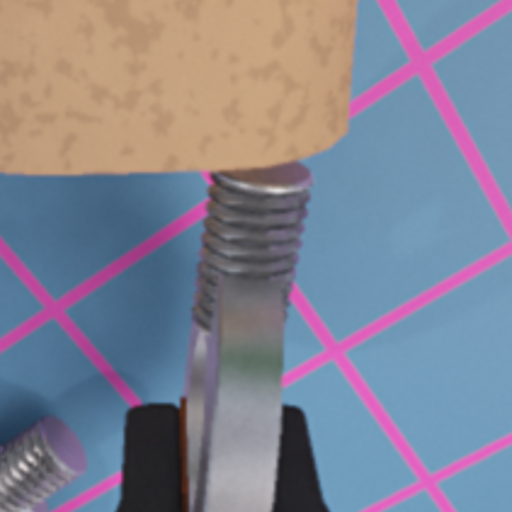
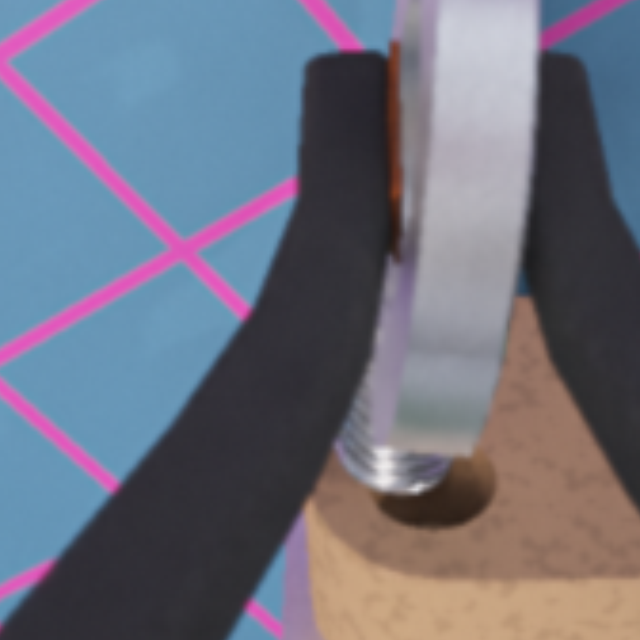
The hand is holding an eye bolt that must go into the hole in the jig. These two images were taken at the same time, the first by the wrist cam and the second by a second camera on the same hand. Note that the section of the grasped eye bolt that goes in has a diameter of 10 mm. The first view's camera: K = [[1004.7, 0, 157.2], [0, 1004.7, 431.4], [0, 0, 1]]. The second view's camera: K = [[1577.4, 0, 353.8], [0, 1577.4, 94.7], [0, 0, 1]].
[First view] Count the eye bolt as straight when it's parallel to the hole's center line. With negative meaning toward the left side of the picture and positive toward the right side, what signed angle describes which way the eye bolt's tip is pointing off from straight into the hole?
+7°

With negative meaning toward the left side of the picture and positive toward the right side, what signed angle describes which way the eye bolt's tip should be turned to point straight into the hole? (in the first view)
-7°
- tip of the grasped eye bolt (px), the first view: (262, 167)
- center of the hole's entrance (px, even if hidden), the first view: (229, 131)
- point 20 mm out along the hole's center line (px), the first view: (228, 326)
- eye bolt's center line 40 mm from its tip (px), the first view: (208, 505)
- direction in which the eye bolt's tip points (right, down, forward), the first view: [0.10, -0.83, -0.55]
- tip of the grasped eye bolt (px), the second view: (394, 450)
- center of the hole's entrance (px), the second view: (432, 479)
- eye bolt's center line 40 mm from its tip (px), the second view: (461, 36)
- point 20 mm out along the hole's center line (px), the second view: (431, 296)
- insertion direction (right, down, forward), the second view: [0.03, 0.83, 0.55]
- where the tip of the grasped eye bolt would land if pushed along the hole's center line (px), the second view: (395, 479)
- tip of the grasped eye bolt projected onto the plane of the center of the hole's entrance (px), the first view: (263, 130)

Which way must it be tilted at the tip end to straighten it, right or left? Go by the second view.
right

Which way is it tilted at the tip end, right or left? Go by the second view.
left
